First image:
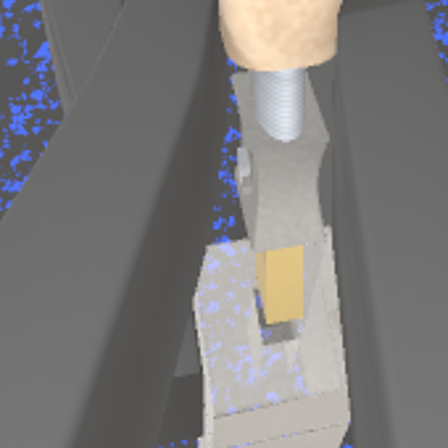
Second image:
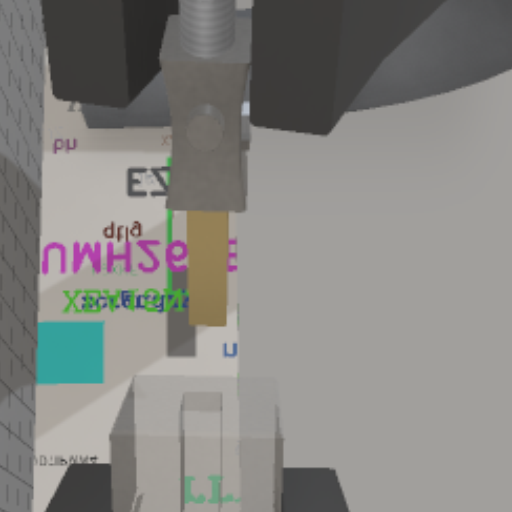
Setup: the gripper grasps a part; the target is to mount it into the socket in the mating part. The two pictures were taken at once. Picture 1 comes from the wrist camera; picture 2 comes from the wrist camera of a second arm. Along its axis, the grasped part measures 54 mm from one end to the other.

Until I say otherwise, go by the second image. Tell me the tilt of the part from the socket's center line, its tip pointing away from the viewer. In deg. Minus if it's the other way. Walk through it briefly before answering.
If it were straight, the part would be seen about 77° from end-on
It's seen about 57° from end-on
Its rear end leans 77 - 57 = 20° toward the viewer, so its tip points away from the viewer
=> +20
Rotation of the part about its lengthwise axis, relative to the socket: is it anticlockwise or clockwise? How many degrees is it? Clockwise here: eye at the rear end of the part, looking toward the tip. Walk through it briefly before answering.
Across its tip, its midline runs from (190, 309) to (227, 310)
Matched to the socket, that would run from (190, 309) to (227, 310)
So it's rolled about 0°
=> 0 deg
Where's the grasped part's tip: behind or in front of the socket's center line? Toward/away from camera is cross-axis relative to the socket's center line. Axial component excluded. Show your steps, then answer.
The second image: tip at (208, 310), socket at (201, 401)
The first image: tip at (279, 299), socket at (276, 313)
Let g be the gap along the axis, d the offset away from the second image's camera, and s the offset to the right in the second image
s ≈ 0.8 mm
In the second image it looks 10.3 mm out along the axis: 0.95 g + 0.32 d = 10.3
In the first image it looks 1.6 mm out along the axis: 0.34 g - 0.86 d - 0.38 s = 1.6
Solving: g = 10.2 mm, d = 1.8 mm
=> behind
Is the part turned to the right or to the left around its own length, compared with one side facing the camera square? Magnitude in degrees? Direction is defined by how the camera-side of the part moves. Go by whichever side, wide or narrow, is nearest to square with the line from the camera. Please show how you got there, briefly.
Across its tip, its midline runs from (190, 309) to (227, 310)
Square to the camera, that would run from (190, 310) to (227, 310)
So it's rolled about 2° to the left
=> left, 2 deg
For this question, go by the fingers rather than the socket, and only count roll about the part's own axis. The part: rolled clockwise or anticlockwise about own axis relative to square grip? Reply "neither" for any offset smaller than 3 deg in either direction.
anticlockwise
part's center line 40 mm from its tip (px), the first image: (278, 16)
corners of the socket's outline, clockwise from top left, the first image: (253, 289), (289, 283), (299, 338), (262, 345)
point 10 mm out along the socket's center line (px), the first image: (282, 283)
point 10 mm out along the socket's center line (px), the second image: (201, 316)
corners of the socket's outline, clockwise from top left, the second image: (183, 391), (222, 392), (220, 411), (179, 410)
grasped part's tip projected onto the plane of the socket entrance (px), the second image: (208, 396)
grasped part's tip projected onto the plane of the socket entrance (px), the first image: (273, 329)
